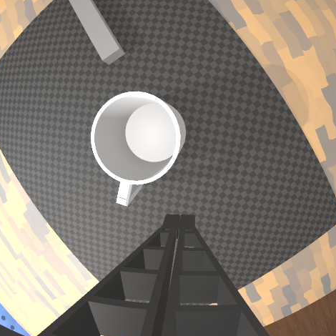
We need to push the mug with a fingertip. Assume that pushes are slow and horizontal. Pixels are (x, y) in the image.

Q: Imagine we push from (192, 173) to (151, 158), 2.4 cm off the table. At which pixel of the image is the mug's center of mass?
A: (145, 140)

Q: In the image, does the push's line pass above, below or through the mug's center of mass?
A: Below it

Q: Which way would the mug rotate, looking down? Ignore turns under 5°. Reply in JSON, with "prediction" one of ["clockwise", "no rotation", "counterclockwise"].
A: {"prediction": "clockwise"}
